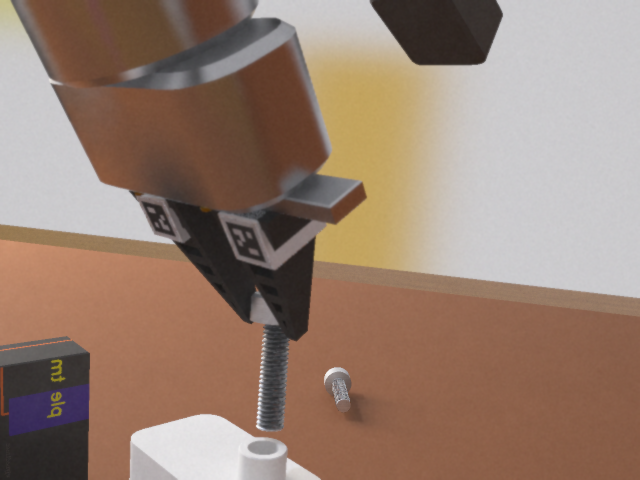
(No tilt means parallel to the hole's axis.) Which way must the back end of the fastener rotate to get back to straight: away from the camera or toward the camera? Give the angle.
Toward the camera, 8°

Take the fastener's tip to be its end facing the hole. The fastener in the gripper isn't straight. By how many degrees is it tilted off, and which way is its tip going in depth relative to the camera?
8°, tip toward the camera

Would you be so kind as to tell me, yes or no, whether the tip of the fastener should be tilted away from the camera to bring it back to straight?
Yes

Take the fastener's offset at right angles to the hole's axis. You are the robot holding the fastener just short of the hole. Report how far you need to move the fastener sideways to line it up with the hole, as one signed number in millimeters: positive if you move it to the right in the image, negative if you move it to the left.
-1.9 mm

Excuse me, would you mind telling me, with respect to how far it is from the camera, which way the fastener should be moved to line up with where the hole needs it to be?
Nearer the camera
